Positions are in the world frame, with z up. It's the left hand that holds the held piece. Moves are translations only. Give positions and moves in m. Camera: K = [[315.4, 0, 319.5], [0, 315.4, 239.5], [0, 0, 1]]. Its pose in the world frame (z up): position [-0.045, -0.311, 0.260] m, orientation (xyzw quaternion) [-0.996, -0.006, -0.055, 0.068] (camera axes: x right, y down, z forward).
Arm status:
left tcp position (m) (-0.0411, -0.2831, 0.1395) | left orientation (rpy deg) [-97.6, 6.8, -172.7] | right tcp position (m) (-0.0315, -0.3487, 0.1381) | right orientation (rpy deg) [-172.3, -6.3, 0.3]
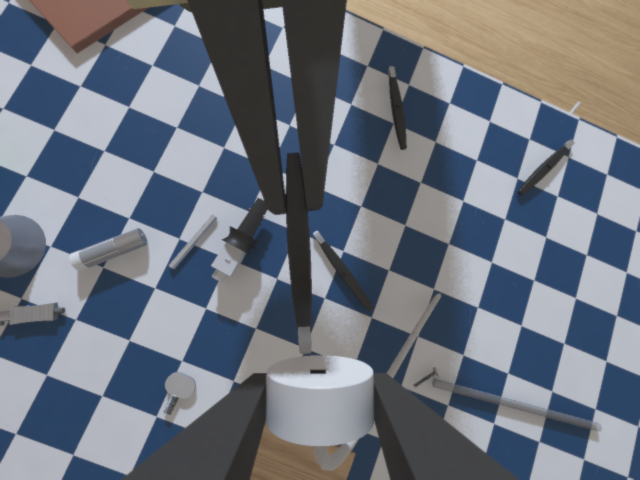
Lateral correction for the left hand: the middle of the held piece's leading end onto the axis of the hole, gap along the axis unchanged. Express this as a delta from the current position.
(0.0029, -0.0005, 0.0184)
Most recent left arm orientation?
[-97.6, 6.8, -172.7]
